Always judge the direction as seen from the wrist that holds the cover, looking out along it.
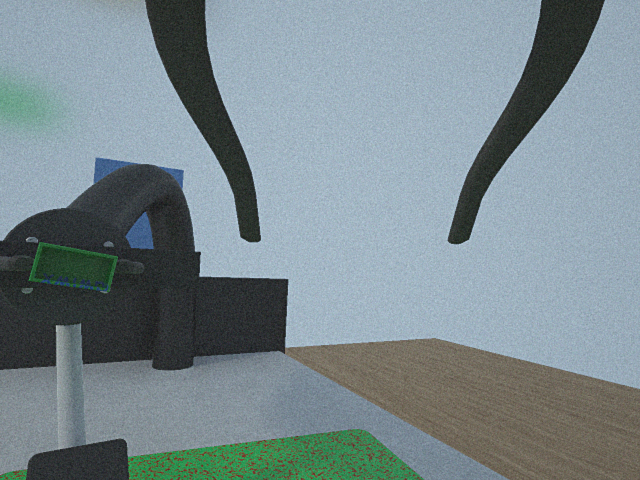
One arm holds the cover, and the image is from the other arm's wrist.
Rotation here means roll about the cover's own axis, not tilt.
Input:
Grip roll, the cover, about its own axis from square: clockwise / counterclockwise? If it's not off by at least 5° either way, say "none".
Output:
counterclockwise
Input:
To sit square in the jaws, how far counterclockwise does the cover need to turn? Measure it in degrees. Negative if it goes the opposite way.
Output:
-9
